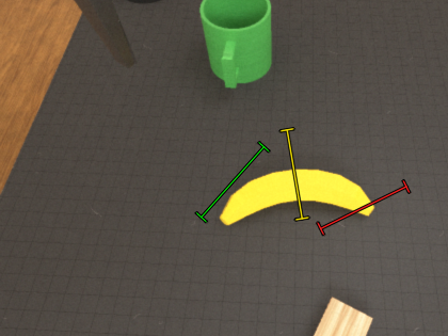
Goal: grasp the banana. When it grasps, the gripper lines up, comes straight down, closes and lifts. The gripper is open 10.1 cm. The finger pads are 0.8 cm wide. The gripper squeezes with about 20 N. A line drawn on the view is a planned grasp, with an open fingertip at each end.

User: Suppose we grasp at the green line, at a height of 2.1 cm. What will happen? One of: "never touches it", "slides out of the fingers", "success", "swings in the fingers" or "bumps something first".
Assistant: never touches it
